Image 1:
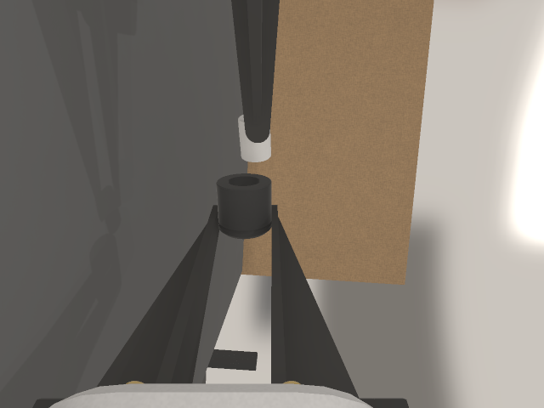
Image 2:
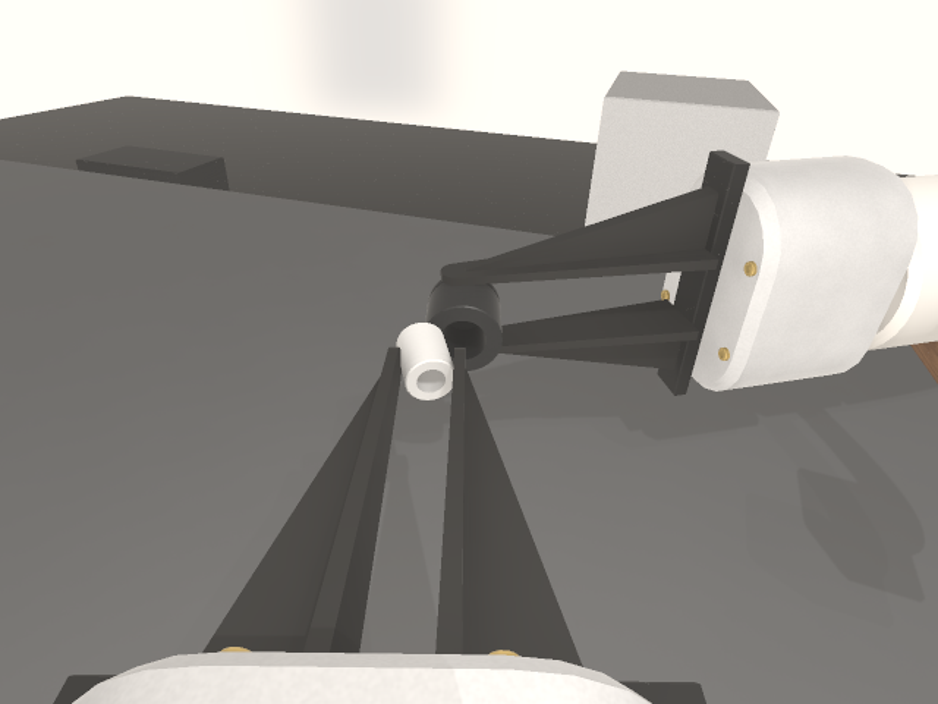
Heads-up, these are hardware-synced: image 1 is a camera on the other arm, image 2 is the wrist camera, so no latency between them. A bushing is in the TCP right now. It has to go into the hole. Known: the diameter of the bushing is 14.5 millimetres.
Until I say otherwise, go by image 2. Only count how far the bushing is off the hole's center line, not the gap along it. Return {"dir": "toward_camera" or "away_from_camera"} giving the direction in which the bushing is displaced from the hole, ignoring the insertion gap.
{"dir": "toward_camera"}
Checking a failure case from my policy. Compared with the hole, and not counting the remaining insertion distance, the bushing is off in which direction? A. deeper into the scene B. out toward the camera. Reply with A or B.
B
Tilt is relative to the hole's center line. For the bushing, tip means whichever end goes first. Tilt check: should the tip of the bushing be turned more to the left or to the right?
right
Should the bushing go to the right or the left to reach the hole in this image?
The right
